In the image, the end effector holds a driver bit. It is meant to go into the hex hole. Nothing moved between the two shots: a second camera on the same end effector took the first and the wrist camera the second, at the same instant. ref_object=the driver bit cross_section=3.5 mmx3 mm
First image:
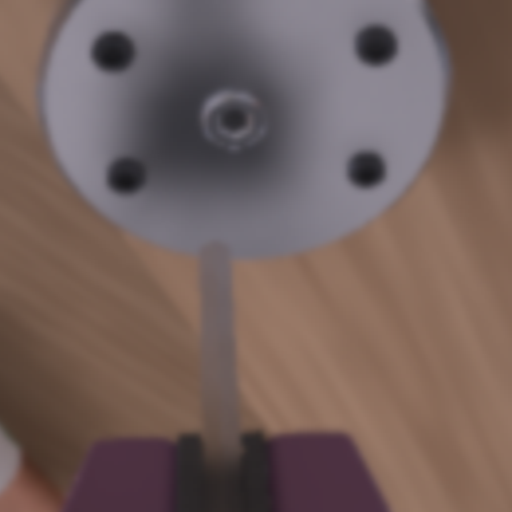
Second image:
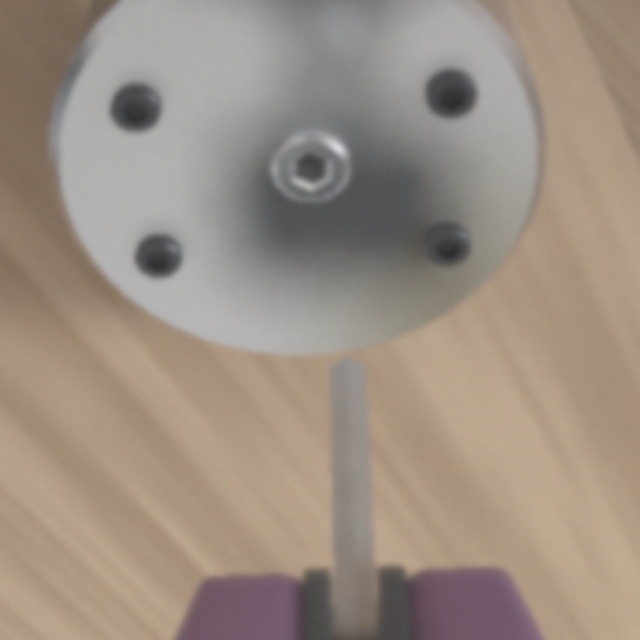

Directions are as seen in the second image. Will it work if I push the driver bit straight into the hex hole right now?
No. Swing the driver bit's rear end 3 degrees to the near side, pivoting on its tip. Move the driver bit 3.0 mm left and 2.6 mm to the near side. Then slide it straight in.
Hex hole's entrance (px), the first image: (234,122)
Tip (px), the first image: (214,252)
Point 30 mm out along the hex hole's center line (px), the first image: (245,285)
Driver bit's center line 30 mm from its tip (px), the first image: (222,485)
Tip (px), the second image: (347,370)
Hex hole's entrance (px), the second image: (310,170)
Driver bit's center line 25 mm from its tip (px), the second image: (355,613)
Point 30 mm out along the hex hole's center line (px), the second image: (311,361)
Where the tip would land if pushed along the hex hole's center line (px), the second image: (341,192)
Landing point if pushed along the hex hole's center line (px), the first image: (209,104)
